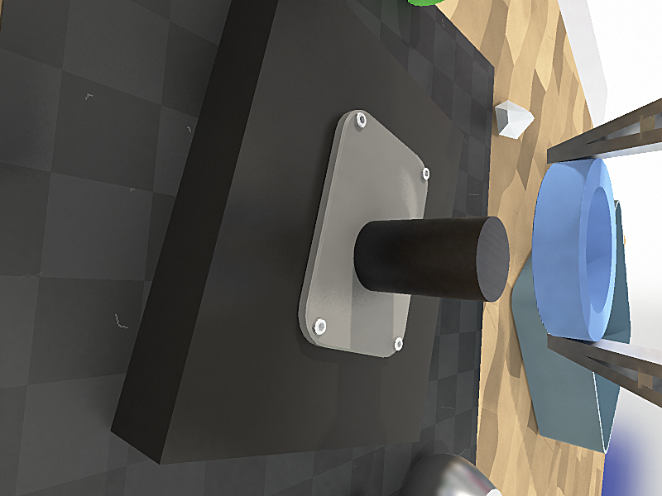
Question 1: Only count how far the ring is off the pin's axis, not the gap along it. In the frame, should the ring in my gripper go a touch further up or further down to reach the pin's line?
down

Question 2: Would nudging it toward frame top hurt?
Yes

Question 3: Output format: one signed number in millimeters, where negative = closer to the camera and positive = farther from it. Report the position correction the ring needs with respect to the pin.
3.6

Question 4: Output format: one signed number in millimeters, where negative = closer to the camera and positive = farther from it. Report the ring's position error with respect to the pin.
-3.6

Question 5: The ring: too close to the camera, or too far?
Too close
